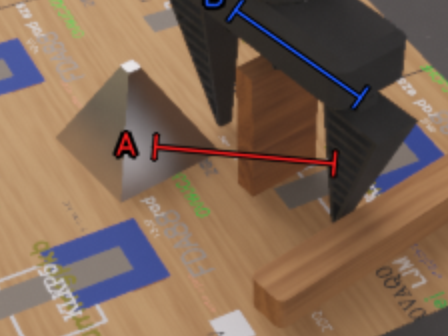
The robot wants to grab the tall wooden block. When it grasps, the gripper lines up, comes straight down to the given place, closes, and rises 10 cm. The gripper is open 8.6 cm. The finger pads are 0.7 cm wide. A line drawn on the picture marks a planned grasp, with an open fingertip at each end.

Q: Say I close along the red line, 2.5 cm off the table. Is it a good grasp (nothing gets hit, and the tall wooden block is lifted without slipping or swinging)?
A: No.
